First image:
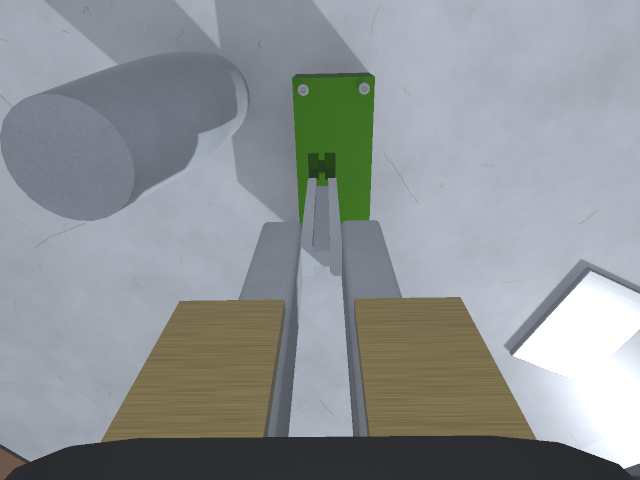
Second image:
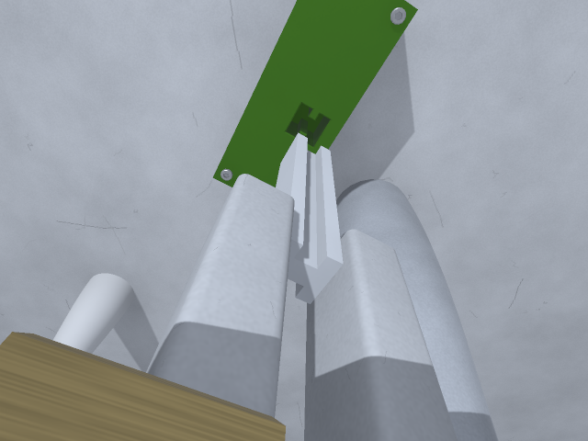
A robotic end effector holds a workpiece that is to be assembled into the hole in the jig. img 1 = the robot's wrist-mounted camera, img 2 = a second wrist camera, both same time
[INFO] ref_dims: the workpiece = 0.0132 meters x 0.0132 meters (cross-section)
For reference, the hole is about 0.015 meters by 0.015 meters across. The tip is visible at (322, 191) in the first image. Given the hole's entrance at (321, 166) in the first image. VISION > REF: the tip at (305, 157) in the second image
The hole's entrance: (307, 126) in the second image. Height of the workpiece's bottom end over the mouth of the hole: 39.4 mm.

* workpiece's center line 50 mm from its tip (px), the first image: (321, 239)
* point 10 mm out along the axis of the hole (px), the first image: (321, 171)
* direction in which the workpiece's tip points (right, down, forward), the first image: [0.01, -0.45, 0.89]
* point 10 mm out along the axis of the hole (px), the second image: (307, 133)
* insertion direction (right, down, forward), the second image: [0.04, -0.52, 0.85]
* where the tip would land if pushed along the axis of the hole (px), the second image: (306, 124)
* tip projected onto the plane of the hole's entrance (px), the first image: (322, 167)
